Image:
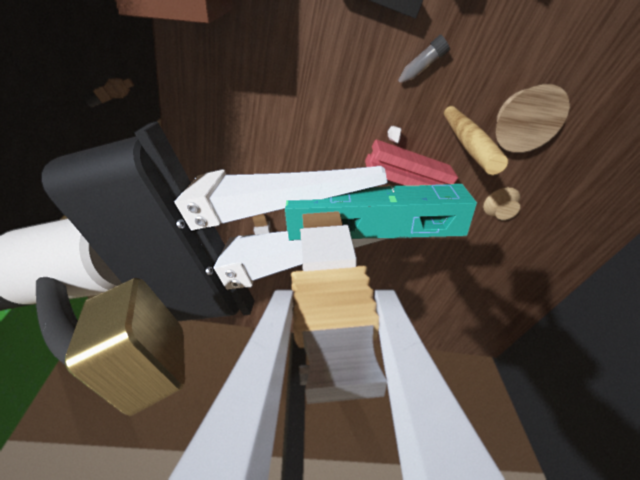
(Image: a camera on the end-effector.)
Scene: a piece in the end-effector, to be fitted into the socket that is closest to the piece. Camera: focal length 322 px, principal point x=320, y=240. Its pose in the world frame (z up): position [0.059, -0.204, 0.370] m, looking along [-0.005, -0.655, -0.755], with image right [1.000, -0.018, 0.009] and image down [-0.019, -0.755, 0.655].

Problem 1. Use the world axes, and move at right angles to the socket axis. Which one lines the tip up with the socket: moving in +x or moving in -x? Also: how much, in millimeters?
+x, 11 mm
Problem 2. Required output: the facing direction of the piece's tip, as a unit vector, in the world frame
[-0.08, 0.00, -1.00]
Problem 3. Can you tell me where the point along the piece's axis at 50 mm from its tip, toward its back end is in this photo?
x=332, y=302
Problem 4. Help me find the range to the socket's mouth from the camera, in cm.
16.1 cm
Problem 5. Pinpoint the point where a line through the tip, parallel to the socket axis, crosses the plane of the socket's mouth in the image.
x=320, y=215
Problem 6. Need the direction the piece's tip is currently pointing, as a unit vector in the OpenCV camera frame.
[-0.08, -0.65, 0.76]
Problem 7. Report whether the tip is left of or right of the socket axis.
Left
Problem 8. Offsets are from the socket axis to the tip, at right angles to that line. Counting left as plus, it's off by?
11 mm
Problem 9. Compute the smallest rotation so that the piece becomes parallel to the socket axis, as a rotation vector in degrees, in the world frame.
[-4, -4, 0]
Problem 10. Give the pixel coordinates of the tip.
x=320, y=218
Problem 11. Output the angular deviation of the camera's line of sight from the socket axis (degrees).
35°
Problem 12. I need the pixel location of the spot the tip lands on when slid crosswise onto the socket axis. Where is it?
x=343, y=229
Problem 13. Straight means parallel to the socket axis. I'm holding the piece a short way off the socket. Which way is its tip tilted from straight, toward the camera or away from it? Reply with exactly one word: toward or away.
toward
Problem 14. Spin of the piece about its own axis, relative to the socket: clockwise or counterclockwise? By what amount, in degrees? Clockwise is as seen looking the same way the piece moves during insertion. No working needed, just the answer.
0°
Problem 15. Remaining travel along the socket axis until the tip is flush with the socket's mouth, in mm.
3 mm
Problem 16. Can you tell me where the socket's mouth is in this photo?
x=343, y=225
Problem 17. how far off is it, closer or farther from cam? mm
closer, 7 mm
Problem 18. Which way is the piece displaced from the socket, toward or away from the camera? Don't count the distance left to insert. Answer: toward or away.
toward
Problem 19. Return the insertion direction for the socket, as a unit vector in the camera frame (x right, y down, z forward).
[-0.01, -0.60, 0.80]
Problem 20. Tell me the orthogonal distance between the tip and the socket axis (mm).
13 mm
